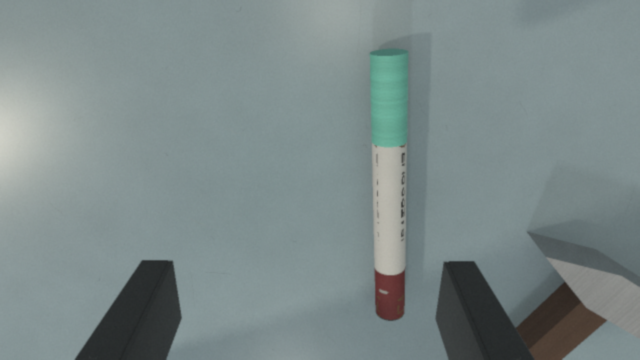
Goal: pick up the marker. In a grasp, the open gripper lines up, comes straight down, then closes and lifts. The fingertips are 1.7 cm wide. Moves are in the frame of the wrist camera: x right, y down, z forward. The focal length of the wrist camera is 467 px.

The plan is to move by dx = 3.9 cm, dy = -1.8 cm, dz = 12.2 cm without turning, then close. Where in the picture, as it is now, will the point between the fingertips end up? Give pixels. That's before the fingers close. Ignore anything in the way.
(393, 195)

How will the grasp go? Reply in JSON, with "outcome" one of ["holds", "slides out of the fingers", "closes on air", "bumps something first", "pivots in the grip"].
{"outcome": "holds"}

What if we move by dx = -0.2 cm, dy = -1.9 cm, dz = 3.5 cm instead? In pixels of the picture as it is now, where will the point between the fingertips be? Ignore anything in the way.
(305, 202)

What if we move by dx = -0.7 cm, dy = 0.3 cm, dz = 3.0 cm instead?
(286, 275)

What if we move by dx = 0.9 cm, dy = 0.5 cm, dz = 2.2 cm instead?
(342, 288)

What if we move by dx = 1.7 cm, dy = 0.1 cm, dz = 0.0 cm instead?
(382, 295)

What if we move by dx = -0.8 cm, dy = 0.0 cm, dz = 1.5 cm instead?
(278, 276)
